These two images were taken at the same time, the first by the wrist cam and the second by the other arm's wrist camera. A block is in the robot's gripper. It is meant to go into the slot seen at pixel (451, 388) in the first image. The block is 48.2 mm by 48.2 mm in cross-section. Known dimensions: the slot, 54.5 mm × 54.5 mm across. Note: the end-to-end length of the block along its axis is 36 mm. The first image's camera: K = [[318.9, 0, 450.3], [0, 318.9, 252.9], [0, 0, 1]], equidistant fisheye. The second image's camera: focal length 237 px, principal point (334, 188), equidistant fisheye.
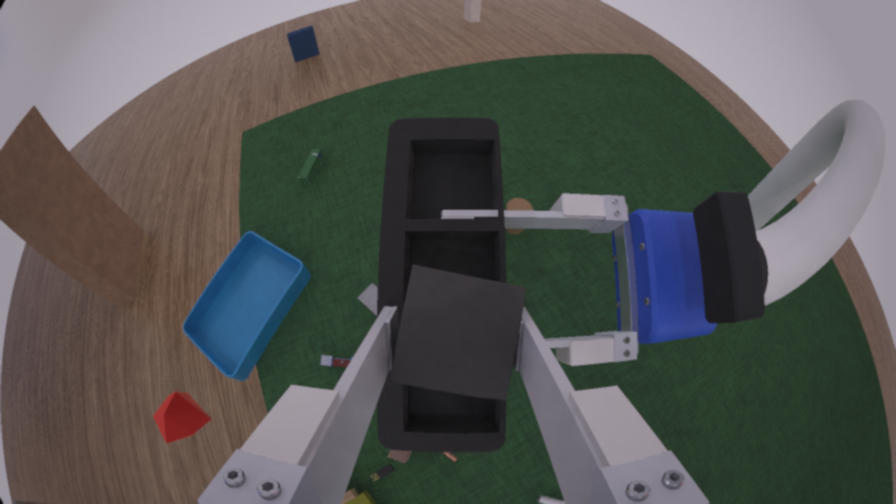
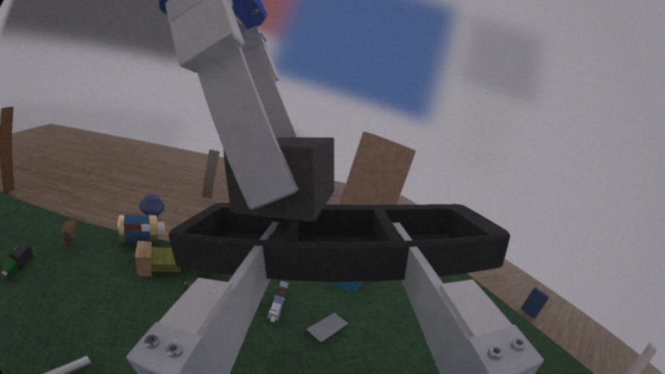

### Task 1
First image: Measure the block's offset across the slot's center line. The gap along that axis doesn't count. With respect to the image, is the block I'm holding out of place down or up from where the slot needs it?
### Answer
up

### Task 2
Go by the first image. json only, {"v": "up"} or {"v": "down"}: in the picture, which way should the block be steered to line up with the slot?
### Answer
{"v": "down"}

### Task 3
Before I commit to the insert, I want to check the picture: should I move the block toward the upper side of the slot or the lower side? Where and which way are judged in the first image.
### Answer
Move it toward the lower side in the picture.

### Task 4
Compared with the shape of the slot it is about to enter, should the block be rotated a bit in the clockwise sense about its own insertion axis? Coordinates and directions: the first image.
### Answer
No

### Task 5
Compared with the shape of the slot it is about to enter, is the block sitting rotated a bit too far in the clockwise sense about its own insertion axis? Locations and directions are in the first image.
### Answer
Yes

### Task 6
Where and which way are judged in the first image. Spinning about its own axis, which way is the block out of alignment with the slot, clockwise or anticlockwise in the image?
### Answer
It's out clockwise.

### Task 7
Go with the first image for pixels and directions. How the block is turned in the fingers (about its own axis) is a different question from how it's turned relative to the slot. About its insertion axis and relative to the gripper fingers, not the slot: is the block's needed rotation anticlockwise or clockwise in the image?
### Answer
anticlockwise

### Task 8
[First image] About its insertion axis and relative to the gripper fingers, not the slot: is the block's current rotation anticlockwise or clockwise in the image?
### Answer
clockwise

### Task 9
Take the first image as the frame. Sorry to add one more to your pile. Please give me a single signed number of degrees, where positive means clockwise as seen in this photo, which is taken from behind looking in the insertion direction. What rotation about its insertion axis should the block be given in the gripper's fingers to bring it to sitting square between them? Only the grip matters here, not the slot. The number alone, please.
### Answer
-11

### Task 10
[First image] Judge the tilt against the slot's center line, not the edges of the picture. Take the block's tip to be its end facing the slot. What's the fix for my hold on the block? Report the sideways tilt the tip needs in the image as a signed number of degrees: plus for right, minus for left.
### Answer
6°

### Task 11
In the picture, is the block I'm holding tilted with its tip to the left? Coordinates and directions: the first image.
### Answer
Yes

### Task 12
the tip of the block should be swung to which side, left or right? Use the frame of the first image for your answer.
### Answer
right
